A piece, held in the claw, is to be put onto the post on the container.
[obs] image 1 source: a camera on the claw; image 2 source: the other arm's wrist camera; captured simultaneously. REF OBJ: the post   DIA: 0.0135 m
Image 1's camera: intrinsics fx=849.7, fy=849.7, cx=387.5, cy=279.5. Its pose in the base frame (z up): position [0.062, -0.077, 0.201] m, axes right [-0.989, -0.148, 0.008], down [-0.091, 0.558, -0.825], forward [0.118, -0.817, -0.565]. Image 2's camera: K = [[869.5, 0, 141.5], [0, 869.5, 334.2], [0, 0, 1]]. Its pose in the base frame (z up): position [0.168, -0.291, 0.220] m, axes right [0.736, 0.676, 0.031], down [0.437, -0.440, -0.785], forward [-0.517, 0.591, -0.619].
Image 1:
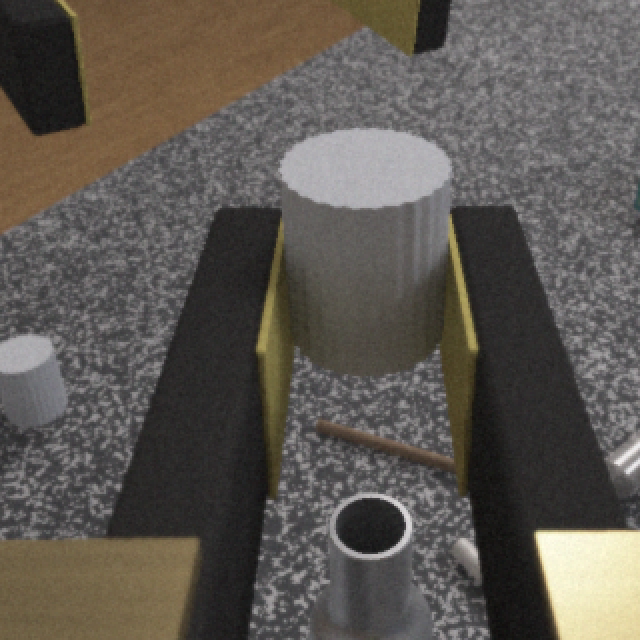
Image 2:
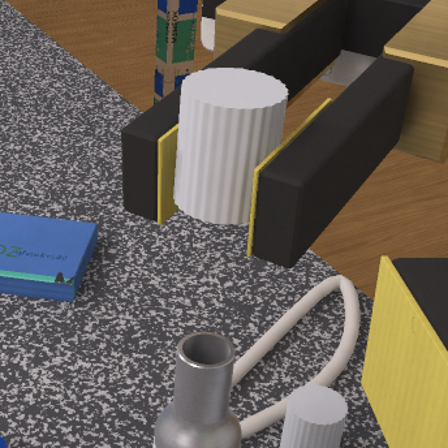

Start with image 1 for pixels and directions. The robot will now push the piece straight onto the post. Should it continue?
Yes. It's lined up and straight, so guide it straight on.
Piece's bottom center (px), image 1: [367, 326]
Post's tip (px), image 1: [370, 524]
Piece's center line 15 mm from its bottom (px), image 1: [366, 229]
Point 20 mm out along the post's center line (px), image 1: [370, 432]
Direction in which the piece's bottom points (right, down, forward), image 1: [0.00, 0.82, 0.58]
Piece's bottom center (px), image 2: [222, 199]
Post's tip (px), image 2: [206, 349]
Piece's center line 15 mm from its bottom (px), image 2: [230, 130]
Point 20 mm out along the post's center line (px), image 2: [213, 277]
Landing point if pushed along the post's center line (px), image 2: [207, 349]
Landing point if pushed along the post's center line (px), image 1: [368, 524]
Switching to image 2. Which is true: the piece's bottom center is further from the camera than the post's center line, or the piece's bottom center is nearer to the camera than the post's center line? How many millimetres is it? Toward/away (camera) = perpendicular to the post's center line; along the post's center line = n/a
Nearer, 0.1 mm
